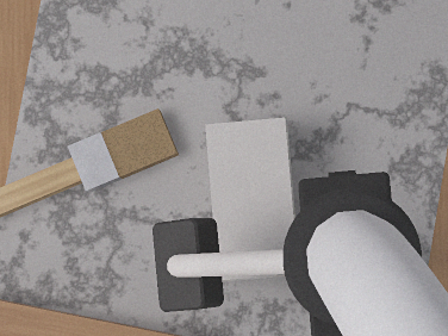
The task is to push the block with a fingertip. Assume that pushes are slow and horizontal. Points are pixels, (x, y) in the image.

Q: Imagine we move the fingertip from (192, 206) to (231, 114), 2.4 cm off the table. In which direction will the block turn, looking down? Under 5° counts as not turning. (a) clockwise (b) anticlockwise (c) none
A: a
